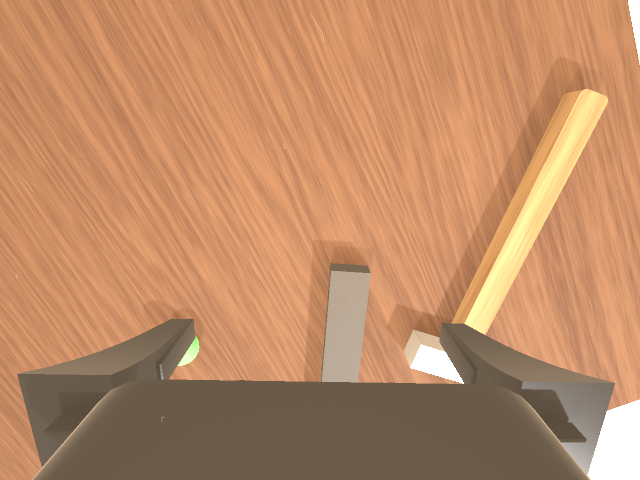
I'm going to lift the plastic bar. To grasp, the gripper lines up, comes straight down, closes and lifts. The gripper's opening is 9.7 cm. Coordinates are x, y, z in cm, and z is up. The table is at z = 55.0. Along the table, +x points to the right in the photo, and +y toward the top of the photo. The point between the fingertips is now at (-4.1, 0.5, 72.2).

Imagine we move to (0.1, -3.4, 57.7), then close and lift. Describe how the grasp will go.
The fingers miss it, and close on air.

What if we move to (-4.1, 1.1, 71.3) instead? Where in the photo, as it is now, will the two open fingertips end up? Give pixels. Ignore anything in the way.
(201, 303) and (434, 307)

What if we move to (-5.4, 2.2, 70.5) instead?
(175, 272) and (400, 276)

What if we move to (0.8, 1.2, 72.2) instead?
(318, 312) and (566, 316)

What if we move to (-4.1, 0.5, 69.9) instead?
(213, 303) and (424, 306)
